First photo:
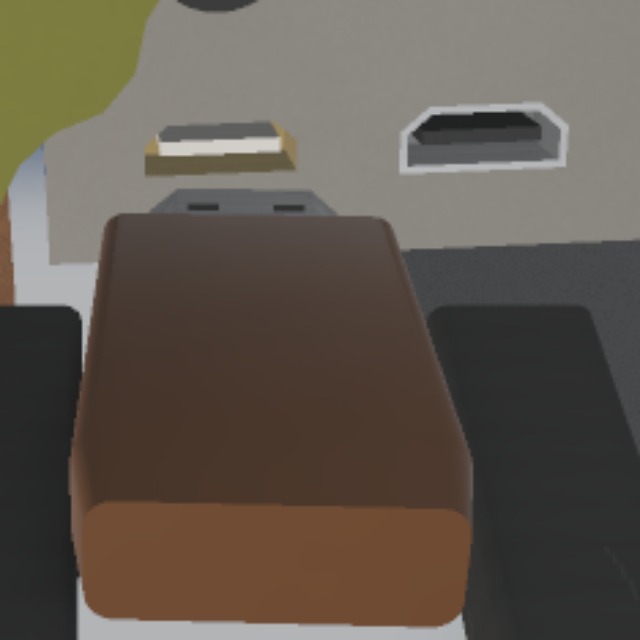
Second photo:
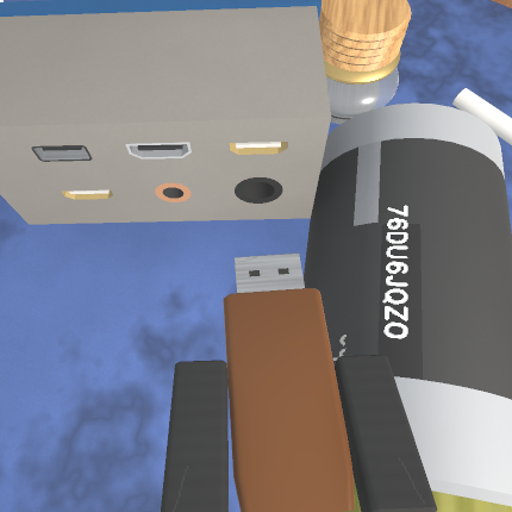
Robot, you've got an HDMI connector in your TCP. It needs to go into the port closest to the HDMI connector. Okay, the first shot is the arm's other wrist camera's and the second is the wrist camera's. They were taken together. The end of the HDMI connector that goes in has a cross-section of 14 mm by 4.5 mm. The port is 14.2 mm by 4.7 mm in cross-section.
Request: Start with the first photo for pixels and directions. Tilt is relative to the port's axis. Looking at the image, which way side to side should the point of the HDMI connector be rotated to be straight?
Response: Left

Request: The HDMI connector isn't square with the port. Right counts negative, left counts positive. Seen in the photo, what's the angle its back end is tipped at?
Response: 4°

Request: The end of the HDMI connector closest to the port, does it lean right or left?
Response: It leans right.

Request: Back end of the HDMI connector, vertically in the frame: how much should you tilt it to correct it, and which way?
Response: 5°, up

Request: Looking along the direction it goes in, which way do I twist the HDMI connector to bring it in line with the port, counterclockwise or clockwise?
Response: Twist it 2° counterclockwise.

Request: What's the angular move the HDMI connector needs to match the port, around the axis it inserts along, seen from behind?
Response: 2 degrees counterclockwise

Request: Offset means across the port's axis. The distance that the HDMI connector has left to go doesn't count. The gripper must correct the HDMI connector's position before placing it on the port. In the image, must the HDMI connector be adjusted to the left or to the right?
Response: To the right

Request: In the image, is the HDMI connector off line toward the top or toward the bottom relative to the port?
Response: Toward the top

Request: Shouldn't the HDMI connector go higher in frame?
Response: No
